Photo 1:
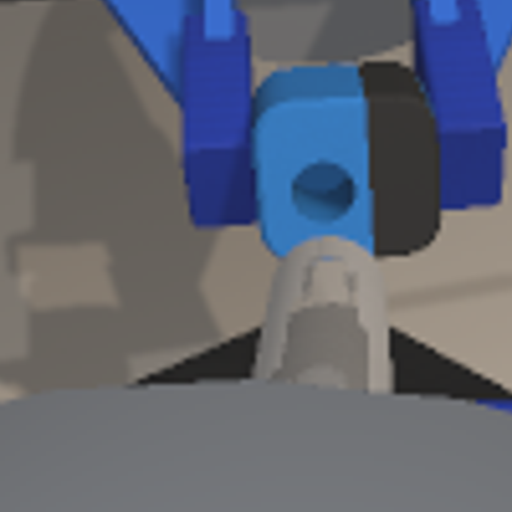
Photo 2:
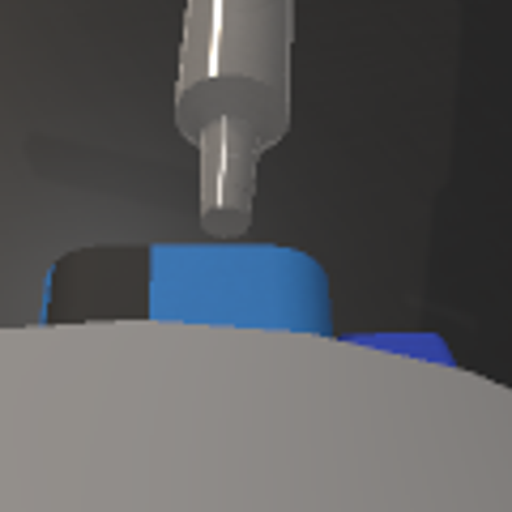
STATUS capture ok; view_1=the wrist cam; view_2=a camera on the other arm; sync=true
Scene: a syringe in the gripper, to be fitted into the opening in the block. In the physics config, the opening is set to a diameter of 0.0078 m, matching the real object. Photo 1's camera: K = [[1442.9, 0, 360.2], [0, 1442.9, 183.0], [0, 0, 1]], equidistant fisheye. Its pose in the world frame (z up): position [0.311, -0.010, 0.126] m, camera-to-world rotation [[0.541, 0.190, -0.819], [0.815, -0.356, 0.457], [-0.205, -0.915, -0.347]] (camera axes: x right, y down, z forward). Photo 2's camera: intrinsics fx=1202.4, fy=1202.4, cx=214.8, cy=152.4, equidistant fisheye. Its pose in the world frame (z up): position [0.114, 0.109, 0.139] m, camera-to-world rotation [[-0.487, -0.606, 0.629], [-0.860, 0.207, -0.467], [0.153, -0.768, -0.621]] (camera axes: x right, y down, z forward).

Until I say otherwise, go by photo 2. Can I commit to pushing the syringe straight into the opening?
No. Swing the syringe's tail end 4° left and 7° farther from the camera, pivoting on its tip. Move the syringe 2 mm closer to the camera. Then guide it straight in.
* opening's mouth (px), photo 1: (323, 192)
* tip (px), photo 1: (330, 255)
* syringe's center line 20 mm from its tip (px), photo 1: (327, 310)
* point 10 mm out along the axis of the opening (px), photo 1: (327, 222)
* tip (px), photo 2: (224, 222)
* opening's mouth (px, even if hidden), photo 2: (225, 340)
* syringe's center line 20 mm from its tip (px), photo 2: (234, 76)
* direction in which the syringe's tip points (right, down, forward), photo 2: [-0.06, 0.73, -0.69]
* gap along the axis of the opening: 16 mm
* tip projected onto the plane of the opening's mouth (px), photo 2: (225, 352)
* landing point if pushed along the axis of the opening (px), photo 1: (324, 205)
